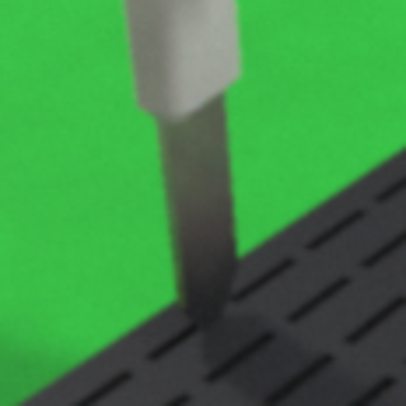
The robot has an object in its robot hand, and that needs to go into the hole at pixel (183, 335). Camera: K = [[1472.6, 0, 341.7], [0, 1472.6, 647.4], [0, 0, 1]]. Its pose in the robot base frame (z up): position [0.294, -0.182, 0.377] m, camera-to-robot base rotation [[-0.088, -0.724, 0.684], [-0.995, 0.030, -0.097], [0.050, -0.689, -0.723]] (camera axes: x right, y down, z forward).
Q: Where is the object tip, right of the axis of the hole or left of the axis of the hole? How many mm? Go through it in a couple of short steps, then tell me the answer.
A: Tip at (212, 323), hole at (183, 335)
Gap along the axis ≈ 0.2 mm
Pushed straight in, it lands at (212, 323)
Its miss has a component of 31.0 px right
Scale that way ≈ 5.37 px/mm
Offset = 31.0 / 5.37 = 5.8 mm
Answer: 5.8 mm right
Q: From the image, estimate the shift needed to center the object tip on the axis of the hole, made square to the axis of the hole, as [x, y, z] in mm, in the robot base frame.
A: [-3.5, 5.6, -0.2]
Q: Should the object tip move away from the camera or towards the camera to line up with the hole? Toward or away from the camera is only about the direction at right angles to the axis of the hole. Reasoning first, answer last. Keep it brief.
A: Tip at (212, 323), hole at (183, 335)
Gap along the axis ≈ 0.2 mm
Pushed straight in, it lands at (212, 323)
Its miss has a component of 9.2 px away from the camera
Scale that way ≈ 2.8 px/mm
Offset = 9.2 / 2.8 = 3.3 mm
Answer: Towards
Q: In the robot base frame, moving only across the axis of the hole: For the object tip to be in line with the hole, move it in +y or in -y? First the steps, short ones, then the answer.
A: Move right ≈ -5.8 mm, along [0.04, -1.00, 0.07]
Move away from the camera ≈ -3.3 mm, along [1.00, 0.04, -0.06]
y: -5.8 × -1.0 + -3.3 × 0.04 = 5.7 mm
Answer: +y
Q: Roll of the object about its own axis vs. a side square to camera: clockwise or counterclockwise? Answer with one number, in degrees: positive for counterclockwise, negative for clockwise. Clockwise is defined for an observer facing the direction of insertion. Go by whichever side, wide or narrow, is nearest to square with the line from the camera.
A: -35
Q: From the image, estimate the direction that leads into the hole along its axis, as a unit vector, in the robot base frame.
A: [-0.06, -0.07, -1.00]
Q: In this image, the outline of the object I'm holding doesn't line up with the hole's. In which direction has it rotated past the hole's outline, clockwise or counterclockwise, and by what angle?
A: Counterclockwise, 8°.
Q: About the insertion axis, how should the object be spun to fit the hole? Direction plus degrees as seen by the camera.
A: CW 8°
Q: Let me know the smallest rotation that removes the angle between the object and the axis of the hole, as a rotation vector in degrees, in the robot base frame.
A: [0, 0, 0]
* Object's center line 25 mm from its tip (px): (200, 198)
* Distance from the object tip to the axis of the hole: 6.6 mm
